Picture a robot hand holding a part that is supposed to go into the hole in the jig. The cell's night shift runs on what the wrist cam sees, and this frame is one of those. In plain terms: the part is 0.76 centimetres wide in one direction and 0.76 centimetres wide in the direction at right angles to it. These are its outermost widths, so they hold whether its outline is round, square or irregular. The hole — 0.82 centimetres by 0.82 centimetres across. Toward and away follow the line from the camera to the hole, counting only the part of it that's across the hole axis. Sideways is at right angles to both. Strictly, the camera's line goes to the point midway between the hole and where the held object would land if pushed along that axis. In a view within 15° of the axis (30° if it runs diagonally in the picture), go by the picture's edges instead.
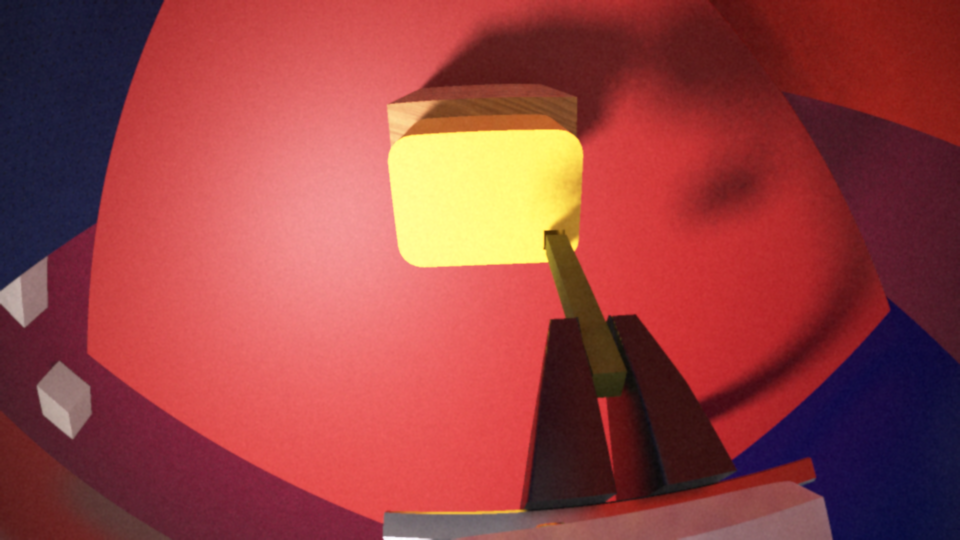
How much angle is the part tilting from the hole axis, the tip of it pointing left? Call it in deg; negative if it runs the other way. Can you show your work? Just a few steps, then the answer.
Tip at (555,244)
50 mm back along its center line: (585,321)
If it were straight, that would be at (586,321)
The difference has a component of 1.0 px left
At about 3.72 px/mm, that's 1.0 / 3.72 = 0.3 mm
Its tail end leans asin(0.3 / 50) = 0° that way
Answer: 0
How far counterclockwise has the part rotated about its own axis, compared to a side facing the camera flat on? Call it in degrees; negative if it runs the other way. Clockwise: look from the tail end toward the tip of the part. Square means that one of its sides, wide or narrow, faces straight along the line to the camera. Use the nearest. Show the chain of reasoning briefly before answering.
Across its tip, its midline runs from (545,244) to (566,244)
Square to the camera, that would run from (546,248) to (565,240)
So it's rolled about 22° clockwise
Answer: -22
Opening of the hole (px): (554,239)
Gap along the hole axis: 4.2 mm
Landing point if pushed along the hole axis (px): (554,239)
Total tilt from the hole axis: 0 deg
